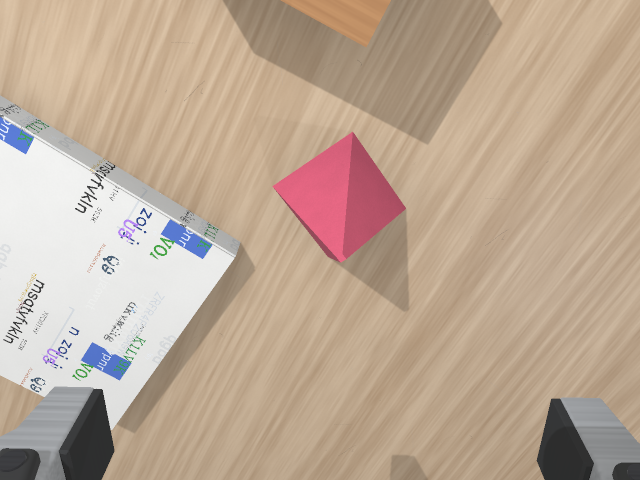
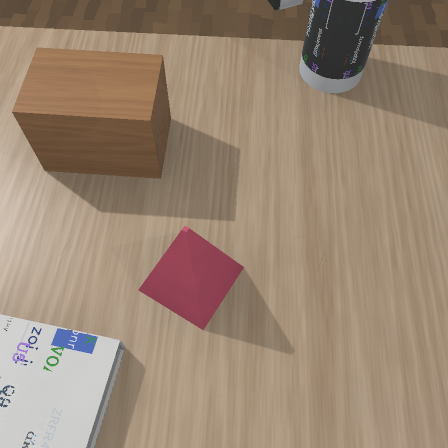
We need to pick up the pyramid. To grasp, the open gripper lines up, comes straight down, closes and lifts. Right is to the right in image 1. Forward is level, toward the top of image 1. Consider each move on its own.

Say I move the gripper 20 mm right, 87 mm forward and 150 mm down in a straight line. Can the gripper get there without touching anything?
No.

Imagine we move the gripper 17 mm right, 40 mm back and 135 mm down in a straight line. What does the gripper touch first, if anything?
Nothing

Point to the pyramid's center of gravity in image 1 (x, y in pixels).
[340, 211]

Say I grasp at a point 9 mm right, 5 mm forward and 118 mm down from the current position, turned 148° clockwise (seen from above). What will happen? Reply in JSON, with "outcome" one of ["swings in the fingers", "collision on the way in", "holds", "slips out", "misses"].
{"outcome": "misses"}

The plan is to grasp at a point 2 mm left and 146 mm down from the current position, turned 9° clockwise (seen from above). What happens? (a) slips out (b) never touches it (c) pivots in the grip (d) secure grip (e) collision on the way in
a

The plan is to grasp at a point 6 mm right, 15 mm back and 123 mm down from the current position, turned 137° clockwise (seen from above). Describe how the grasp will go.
It's held firmly, and lifts cleanly.

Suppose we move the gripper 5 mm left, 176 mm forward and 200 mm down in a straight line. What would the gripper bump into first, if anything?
The block

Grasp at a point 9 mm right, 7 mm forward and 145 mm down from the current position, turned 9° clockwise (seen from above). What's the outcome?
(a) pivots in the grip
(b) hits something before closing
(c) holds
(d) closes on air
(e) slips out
e

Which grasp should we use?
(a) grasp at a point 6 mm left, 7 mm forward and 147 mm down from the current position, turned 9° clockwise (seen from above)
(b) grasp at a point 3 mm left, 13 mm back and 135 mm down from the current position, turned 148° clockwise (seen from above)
(b)

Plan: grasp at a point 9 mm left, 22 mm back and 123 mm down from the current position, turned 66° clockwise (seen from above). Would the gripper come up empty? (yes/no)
yes
